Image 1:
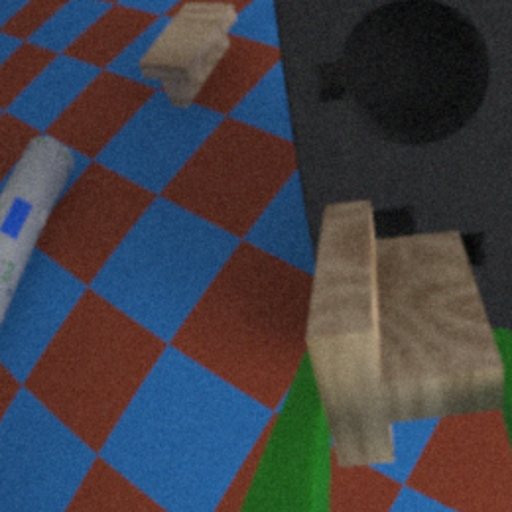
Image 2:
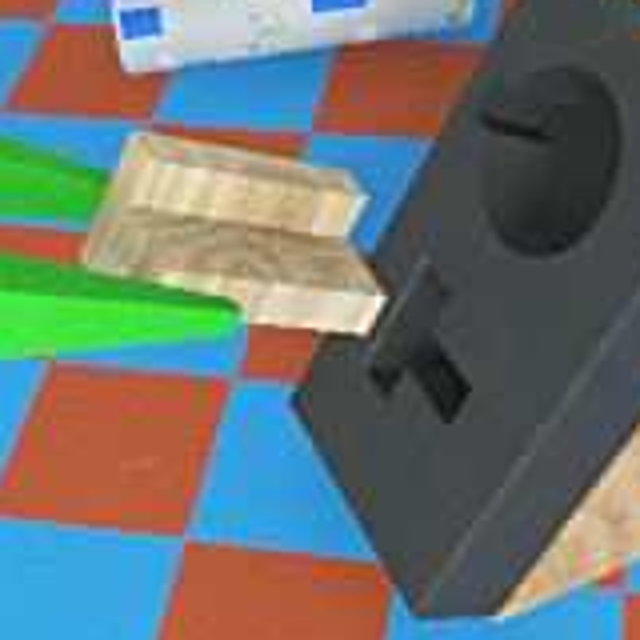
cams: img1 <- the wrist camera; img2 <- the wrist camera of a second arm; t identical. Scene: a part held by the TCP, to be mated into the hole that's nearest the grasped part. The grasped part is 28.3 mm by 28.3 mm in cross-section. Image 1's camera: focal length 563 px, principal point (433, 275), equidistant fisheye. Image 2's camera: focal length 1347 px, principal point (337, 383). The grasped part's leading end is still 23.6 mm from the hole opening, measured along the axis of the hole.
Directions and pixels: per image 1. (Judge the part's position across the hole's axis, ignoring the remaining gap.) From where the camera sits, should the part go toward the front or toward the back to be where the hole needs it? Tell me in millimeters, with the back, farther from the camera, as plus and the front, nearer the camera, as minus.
+14.5 mm
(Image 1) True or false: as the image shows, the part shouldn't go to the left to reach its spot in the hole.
True
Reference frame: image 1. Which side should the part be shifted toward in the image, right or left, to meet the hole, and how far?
Right, 7.8 mm
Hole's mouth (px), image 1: (428, 256)
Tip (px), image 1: (396, 255)
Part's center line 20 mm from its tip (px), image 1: (402, 303)
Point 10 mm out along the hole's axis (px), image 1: (432, 274)
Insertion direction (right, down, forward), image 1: [-0.11, -0.50, 0.86]
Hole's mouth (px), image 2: (423, 360)
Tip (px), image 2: (345, 270)
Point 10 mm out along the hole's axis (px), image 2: (386, 357)
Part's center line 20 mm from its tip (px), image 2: (260, 258)
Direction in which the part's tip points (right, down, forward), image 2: [0.80, 0.06, 0.60]
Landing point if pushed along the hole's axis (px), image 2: (435, 282)
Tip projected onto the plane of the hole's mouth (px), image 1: (392, 213)
